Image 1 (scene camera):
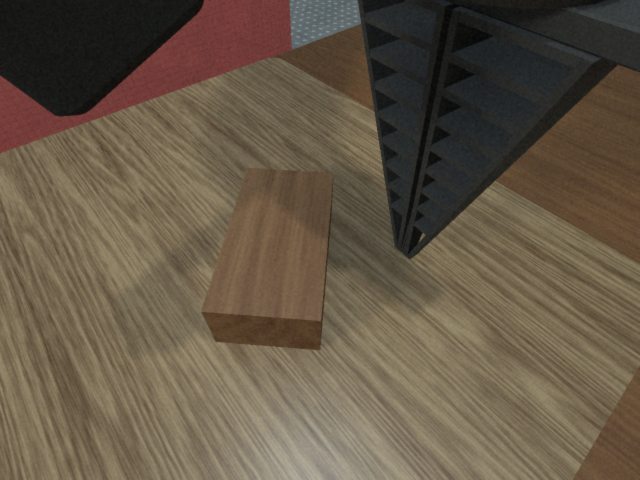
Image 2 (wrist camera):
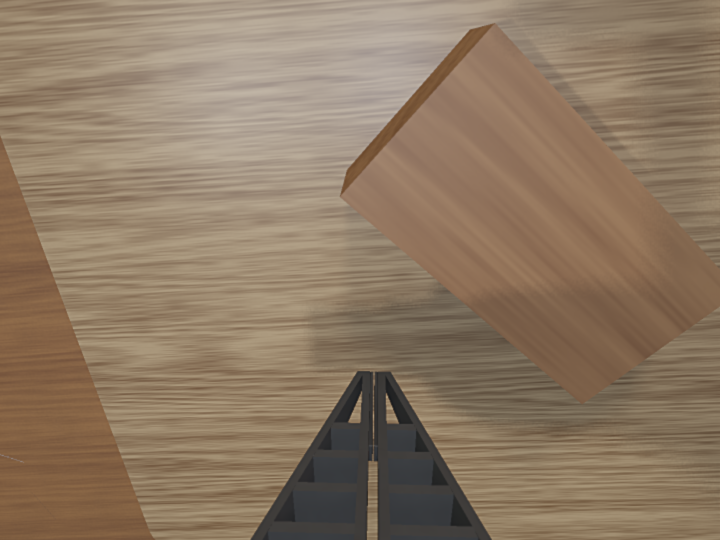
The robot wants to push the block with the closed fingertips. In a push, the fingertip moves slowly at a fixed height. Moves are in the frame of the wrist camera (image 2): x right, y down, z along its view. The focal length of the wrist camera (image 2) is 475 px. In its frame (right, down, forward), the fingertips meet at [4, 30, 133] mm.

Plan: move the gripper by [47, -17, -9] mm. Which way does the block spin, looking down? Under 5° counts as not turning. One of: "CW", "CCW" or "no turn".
CCW

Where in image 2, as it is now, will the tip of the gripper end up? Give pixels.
[556, 321]

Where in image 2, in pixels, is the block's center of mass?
[528, 226]

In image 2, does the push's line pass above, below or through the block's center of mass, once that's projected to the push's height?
Below it

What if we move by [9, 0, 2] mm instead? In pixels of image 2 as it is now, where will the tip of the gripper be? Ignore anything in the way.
[404, 376]

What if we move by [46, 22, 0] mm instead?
[537, 457]
